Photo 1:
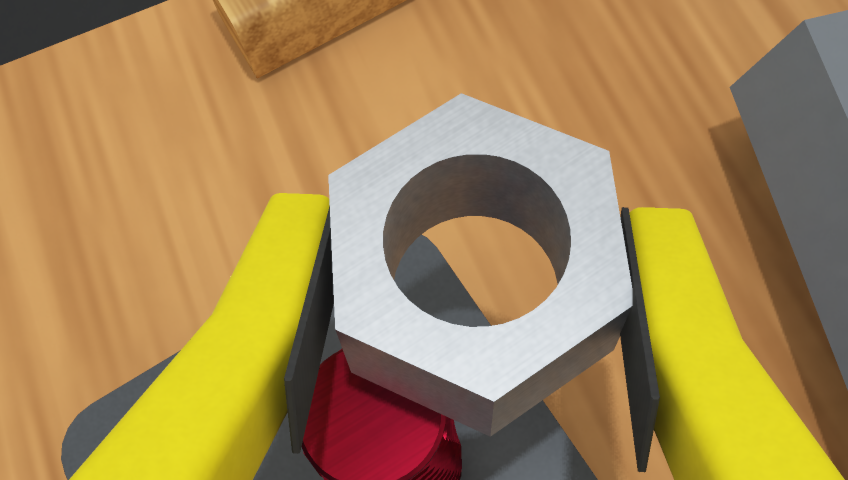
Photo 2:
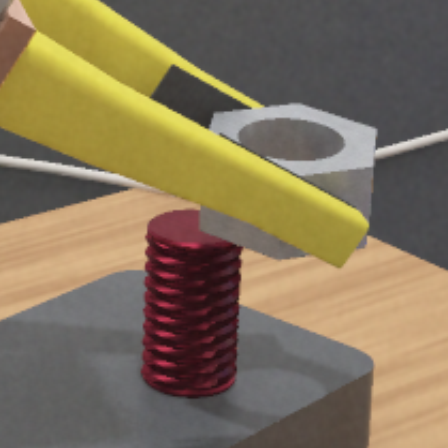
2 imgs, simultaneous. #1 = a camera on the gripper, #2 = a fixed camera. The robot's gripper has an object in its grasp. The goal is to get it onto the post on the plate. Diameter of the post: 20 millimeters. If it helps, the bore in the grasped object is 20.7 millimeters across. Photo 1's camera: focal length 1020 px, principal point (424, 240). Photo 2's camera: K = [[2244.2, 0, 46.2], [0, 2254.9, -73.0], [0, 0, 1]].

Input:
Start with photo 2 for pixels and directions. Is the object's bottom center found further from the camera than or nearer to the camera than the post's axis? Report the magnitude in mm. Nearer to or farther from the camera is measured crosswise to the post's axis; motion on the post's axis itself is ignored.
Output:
8.0 mm nearer
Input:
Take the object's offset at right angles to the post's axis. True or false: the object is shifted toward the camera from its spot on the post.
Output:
True
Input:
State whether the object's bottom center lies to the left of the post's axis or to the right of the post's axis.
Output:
Right
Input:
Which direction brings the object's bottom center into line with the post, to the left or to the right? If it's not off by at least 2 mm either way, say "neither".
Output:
Left
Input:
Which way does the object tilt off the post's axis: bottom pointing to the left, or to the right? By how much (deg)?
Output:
1° left
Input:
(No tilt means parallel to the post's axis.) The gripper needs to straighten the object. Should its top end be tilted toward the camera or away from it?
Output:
away
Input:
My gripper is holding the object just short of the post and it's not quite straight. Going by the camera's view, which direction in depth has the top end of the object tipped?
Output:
Toward the camera
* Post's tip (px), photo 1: (369, 413)
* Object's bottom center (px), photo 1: (475, 291)
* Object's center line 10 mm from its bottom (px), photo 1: (475, 261)
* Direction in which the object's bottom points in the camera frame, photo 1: [0.04, 0.39, 0.92]
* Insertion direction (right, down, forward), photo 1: [0.10, 0.40, 0.91]
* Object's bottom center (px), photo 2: (285, 219)
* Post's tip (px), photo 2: (194, 226)
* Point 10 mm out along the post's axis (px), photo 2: (196, 179)
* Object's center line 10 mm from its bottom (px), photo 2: (289, 172)
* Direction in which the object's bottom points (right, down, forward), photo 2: [-0.03, 0.95, 0.31]
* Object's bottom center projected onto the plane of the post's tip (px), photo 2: (284, 246)
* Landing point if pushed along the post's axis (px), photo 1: (477, 306)
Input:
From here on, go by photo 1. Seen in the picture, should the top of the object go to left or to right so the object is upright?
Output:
left
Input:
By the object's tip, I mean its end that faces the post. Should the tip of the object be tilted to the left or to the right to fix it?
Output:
The tip should be tilted to the right.
